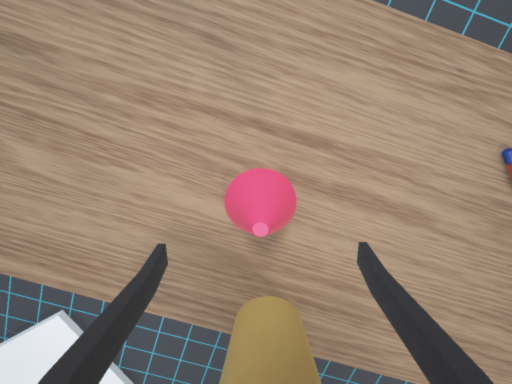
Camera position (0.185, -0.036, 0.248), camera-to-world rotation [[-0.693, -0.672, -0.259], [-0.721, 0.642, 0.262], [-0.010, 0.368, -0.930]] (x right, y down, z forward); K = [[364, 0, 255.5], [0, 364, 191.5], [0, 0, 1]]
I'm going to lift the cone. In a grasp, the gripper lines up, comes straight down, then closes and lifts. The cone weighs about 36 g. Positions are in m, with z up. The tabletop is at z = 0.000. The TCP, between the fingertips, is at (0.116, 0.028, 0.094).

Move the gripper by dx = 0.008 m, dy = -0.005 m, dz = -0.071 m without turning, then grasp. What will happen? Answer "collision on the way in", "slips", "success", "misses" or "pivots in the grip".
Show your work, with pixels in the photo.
Open fingertips: (188, 185) and (329, 184)
Their height above the table: 0.024 m
Way in: clear.
Between the pads: nothing. They close 0.002 m to the side of it.
Answer: misses

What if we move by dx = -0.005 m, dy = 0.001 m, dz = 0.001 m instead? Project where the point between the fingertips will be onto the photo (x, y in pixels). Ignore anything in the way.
(267, 263)

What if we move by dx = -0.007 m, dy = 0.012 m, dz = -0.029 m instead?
(254, 247)

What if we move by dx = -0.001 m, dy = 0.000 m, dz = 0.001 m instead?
(262, 255)

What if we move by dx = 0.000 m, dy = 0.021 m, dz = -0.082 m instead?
(240, 210)

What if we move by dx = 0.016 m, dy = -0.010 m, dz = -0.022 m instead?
(255, 200)

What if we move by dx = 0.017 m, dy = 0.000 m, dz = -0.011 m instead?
(239, 221)

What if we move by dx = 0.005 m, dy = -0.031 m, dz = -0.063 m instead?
(291, 165)

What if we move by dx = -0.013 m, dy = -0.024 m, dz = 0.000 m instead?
(316, 240)
